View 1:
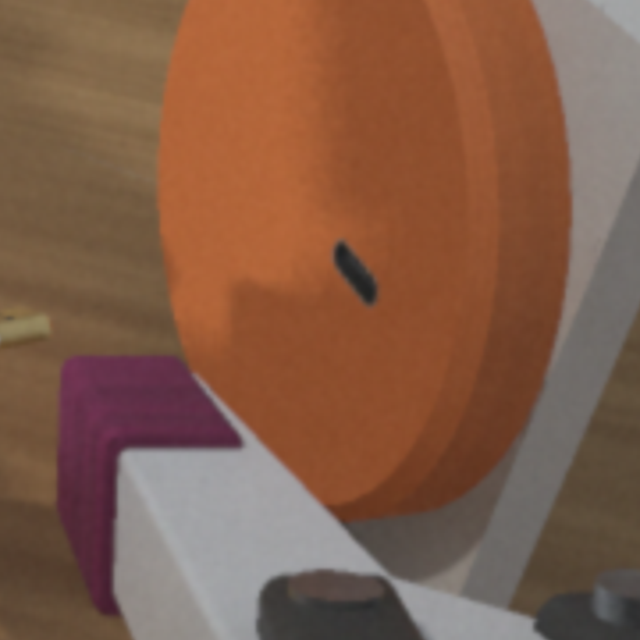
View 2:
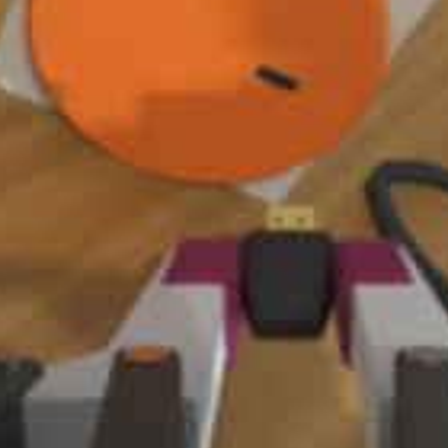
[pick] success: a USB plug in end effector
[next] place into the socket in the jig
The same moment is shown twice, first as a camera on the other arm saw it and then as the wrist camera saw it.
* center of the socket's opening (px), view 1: (355, 273)
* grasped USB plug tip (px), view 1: (36, 322)
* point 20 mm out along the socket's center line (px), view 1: (171, 288)
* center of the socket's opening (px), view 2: (277, 78)
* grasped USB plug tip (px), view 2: (288, 209)
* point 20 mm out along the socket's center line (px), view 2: (276, 144)
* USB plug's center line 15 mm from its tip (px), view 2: (287, 281)
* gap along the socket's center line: 34.9 mm
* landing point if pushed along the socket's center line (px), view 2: (288, 87)
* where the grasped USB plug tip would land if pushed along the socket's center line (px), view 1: (366, 294)
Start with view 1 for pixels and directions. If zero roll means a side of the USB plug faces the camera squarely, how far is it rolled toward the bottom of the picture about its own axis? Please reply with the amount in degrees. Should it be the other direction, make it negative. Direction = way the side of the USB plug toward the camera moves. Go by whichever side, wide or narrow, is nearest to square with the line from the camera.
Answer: 10
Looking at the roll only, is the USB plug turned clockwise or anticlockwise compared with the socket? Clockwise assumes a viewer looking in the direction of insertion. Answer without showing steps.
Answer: anticlockwise
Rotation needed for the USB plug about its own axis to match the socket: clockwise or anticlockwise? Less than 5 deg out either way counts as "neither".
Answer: clockwise
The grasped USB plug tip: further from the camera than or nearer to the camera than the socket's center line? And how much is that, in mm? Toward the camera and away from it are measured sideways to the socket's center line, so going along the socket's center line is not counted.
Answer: 1.7 mm nearer
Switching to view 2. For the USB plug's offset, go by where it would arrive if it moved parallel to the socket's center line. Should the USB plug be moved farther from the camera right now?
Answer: No
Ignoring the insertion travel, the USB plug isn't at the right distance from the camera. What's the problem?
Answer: It's too far from the camera.
